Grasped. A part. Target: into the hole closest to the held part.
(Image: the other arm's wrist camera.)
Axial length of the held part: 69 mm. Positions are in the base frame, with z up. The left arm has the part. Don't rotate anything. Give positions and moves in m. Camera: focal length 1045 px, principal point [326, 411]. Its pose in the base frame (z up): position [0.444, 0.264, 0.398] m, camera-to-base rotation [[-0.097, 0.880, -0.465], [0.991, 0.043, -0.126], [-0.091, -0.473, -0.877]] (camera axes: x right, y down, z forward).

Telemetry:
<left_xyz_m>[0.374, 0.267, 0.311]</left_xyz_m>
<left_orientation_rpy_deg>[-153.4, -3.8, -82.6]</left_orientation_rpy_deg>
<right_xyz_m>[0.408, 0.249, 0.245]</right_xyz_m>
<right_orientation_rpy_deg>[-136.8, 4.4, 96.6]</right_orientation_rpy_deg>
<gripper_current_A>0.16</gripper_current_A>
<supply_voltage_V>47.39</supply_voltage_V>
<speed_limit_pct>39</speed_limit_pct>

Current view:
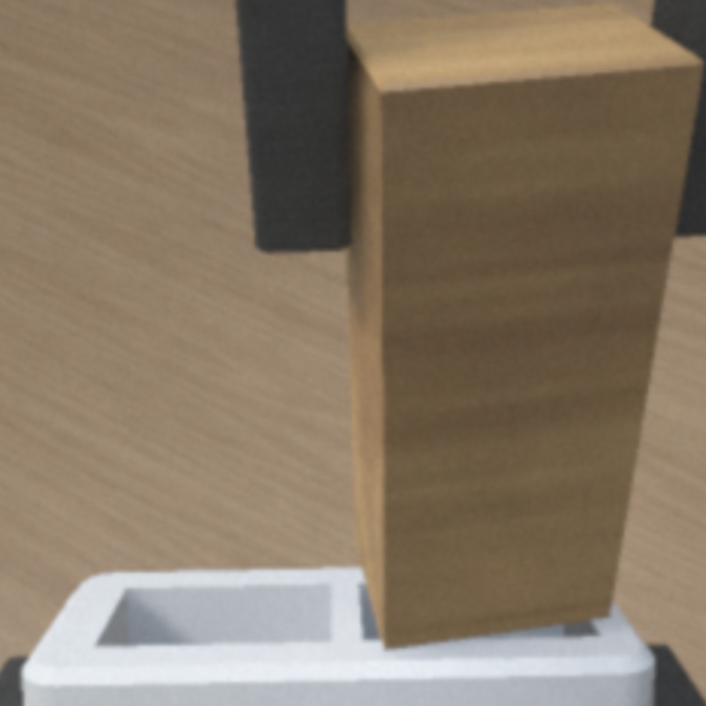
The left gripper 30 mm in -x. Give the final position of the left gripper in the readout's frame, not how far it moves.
[0.344, 0.267, 0.311]

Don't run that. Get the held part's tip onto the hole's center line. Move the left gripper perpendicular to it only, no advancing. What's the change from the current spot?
[-0.002, -0.001, -0.002]
